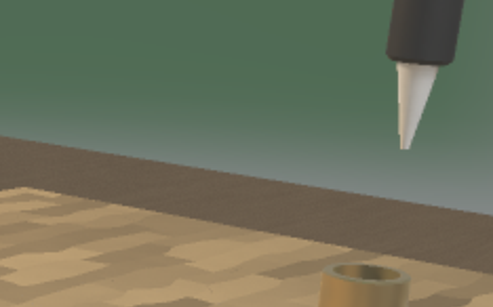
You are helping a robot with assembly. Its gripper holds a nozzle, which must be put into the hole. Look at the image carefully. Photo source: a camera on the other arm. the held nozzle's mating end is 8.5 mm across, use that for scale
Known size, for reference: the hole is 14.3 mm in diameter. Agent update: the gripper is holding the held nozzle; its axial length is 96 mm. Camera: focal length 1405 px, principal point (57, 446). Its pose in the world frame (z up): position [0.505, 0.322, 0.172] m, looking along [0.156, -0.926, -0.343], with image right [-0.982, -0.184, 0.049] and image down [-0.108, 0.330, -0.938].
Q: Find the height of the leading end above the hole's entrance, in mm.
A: 26

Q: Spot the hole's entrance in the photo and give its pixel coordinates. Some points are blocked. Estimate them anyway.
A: (366, 272)

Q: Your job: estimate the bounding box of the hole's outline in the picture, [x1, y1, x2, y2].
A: [332, 264, 401, 280]

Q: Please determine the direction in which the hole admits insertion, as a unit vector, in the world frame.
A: [0.00, 0.00, -1.00]

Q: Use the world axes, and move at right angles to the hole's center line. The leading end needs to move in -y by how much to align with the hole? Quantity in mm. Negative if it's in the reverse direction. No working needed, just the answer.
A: -3

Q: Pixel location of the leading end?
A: (404, 149)

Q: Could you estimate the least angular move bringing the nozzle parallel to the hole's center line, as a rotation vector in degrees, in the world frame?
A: [1, 2, 0]

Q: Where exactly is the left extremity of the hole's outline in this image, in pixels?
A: (332, 268)

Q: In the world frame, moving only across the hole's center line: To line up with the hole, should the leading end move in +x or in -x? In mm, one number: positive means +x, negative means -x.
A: 5

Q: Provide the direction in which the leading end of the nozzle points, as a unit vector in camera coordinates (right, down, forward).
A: [-0.07, 0.93, 0.37]

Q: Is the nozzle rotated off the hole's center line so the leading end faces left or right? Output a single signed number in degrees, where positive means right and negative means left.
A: -2

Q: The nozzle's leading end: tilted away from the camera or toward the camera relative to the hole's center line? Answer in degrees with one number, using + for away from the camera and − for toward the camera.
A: 1
